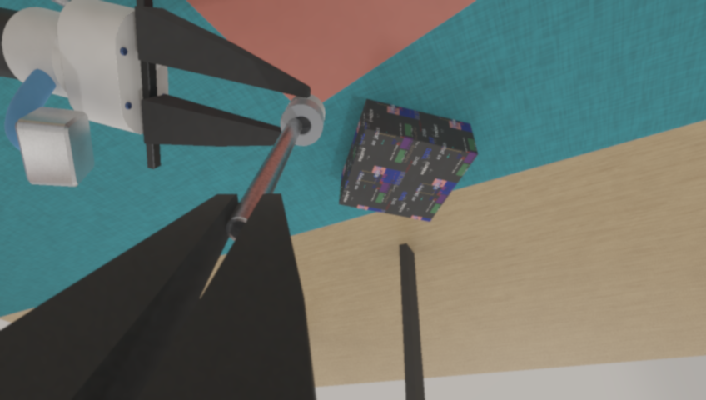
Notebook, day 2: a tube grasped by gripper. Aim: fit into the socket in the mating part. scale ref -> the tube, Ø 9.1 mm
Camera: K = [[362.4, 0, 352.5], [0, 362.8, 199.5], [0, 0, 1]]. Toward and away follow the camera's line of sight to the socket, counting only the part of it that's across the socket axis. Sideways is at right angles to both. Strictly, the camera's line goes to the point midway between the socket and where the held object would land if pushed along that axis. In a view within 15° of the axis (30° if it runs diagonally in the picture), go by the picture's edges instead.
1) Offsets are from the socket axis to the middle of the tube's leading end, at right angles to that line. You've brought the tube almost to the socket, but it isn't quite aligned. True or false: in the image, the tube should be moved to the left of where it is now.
False

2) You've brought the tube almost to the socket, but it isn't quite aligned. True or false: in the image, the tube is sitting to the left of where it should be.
True

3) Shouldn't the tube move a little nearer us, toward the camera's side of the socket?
Yes
